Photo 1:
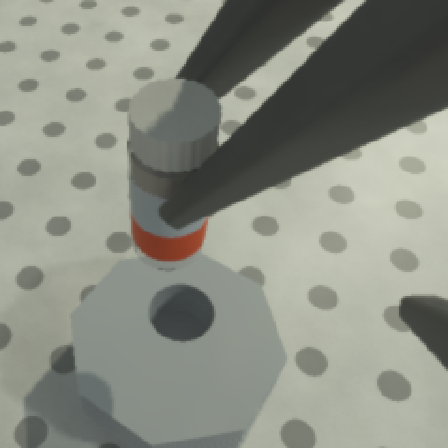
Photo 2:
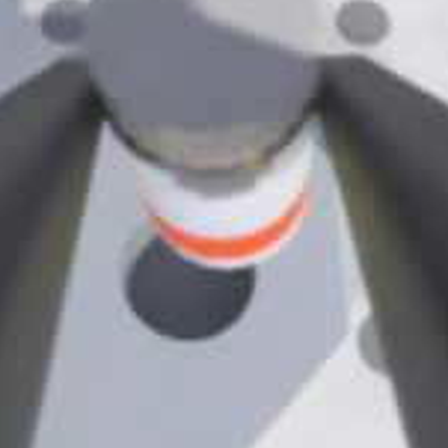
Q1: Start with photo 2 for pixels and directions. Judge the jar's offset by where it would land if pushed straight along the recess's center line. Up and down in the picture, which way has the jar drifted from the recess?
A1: Up
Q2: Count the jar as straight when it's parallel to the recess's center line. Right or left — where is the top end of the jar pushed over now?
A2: It is pushed over to the left.
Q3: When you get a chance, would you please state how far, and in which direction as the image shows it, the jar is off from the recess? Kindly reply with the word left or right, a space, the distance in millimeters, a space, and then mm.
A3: right 7.9 mm
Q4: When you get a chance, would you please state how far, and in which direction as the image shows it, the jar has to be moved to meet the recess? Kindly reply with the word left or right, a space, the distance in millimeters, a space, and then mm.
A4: left 7.9 mm
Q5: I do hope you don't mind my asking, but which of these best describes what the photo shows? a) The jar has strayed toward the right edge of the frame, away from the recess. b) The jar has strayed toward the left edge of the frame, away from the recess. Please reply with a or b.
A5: a
